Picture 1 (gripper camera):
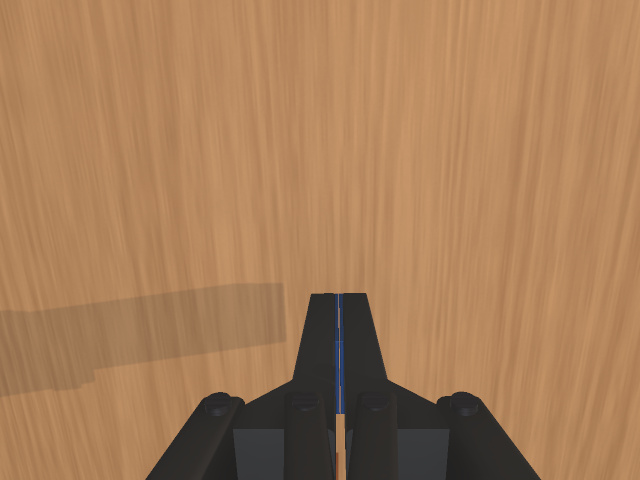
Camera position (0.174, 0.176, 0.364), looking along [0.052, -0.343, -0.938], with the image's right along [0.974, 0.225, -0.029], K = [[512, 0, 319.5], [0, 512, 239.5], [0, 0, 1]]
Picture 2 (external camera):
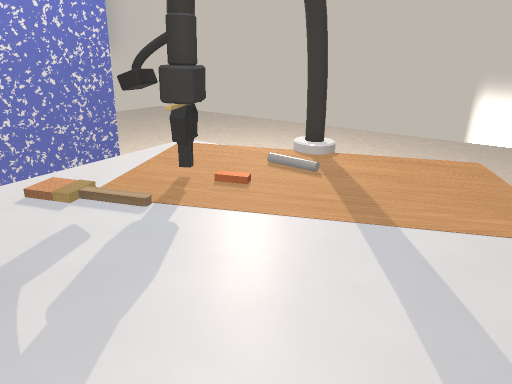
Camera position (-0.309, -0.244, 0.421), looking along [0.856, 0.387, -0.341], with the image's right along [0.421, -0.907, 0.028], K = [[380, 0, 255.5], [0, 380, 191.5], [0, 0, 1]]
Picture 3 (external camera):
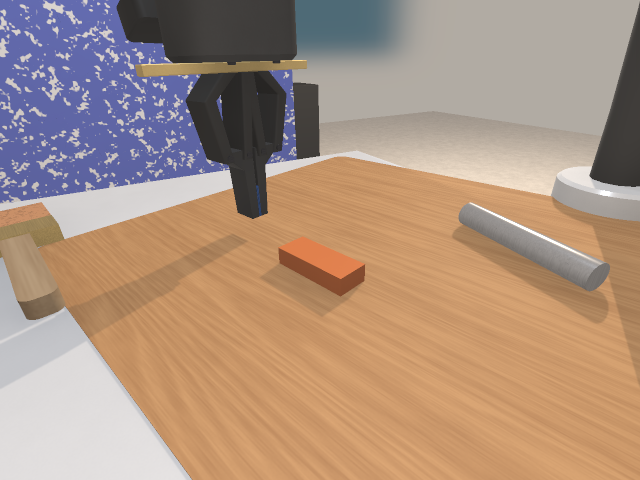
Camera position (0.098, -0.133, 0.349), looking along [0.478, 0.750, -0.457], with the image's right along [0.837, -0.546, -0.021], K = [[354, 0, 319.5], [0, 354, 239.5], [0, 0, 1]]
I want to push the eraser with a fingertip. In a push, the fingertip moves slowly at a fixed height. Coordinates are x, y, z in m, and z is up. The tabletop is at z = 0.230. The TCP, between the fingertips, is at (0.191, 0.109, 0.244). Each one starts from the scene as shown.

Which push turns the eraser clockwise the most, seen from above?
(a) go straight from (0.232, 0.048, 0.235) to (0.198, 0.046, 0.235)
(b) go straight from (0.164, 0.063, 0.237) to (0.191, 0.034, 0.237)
(b)

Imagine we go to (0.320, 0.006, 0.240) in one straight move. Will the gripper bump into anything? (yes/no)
yes

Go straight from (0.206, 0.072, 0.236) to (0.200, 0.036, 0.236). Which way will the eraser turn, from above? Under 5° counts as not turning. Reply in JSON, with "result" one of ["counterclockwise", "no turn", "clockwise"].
{"result": "no turn"}

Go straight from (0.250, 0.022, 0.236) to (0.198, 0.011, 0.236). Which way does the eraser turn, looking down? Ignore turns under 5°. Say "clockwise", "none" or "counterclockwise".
clockwise

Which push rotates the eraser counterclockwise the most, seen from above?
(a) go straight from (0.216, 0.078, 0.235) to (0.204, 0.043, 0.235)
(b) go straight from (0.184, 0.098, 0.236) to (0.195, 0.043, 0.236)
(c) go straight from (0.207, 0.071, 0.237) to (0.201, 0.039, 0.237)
(a)

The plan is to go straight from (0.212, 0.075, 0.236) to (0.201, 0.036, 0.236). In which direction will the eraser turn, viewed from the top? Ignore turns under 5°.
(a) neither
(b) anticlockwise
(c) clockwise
b

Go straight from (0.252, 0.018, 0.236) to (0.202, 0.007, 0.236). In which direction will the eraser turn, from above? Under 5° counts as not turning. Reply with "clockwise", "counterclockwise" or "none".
clockwise

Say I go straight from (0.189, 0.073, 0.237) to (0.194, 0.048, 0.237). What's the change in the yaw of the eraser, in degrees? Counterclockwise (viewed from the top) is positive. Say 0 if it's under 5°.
0

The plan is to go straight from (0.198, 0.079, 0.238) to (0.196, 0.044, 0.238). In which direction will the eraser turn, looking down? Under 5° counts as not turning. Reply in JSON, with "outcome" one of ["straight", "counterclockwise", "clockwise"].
{"outcome": "straight"}

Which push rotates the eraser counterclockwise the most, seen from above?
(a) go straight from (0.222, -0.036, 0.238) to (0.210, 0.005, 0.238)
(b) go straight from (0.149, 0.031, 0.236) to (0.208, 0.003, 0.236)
(b)
